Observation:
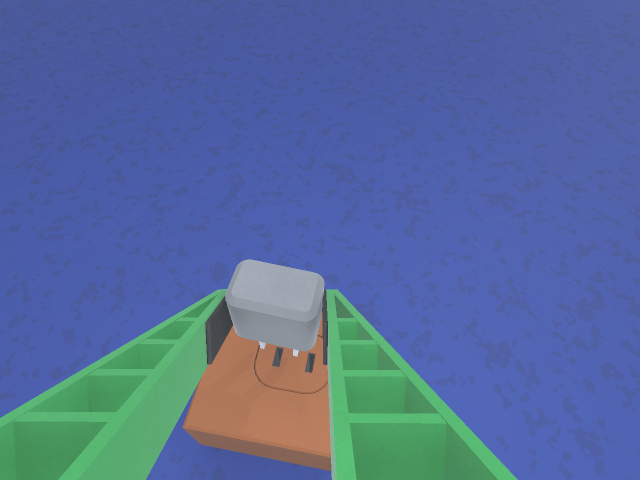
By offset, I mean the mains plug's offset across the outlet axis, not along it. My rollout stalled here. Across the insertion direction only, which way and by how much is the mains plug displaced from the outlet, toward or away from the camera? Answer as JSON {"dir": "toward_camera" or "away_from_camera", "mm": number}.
{"dir": "away_from_camera", "mm": 5}

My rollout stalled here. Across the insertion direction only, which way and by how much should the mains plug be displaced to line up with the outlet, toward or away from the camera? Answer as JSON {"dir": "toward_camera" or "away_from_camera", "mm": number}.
{"dir": "toward_camera", "mm": 5}

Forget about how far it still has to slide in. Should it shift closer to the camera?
Yes

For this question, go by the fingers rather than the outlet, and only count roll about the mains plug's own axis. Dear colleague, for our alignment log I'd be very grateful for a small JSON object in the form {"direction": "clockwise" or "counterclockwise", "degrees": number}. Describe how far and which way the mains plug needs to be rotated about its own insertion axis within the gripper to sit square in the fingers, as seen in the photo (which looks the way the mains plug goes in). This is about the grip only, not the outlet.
{"direction": "counterclockwise", "degrees": 12}

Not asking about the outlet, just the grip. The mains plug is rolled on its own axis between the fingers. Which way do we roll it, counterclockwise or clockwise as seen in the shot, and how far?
Counterclockwise, 12°

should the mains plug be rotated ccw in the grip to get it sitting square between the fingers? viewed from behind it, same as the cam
yes

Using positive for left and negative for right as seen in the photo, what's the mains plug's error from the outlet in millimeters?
+4 mm

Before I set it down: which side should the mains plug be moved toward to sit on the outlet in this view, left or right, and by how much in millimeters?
Right, 4 millimeters

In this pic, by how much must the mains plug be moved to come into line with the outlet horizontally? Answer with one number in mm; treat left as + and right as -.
-4 mm
